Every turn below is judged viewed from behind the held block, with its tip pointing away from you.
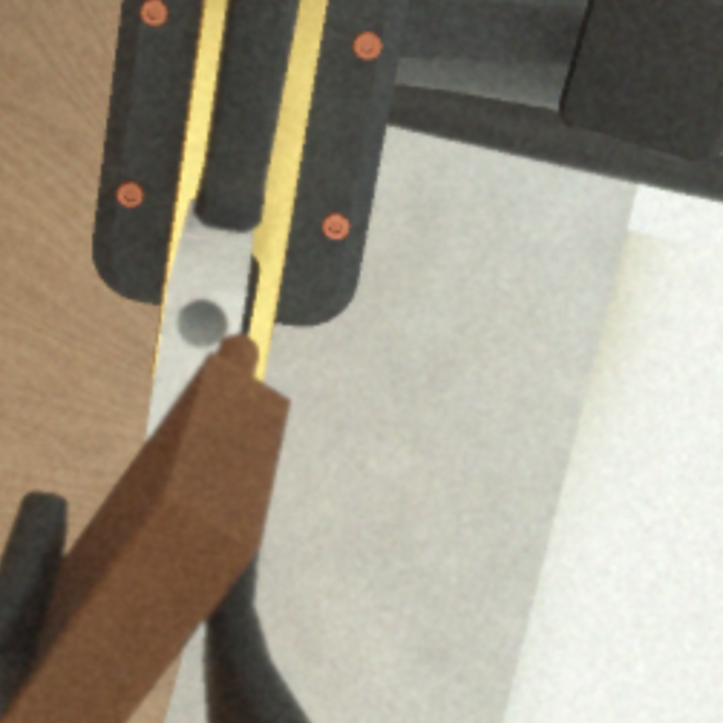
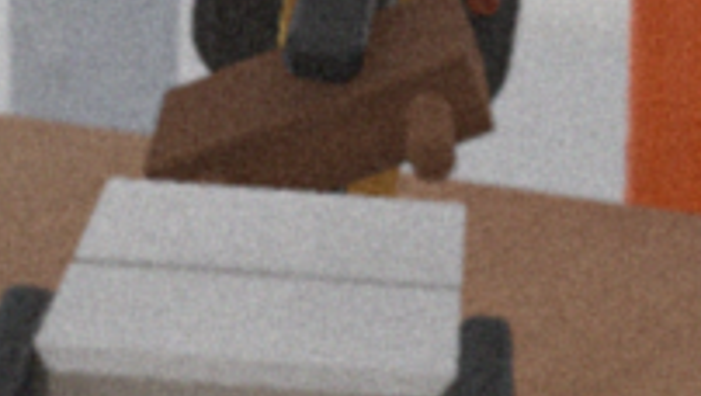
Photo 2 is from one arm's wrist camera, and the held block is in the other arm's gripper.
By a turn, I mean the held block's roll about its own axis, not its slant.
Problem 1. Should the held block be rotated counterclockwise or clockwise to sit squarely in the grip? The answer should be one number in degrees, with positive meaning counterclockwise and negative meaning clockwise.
29
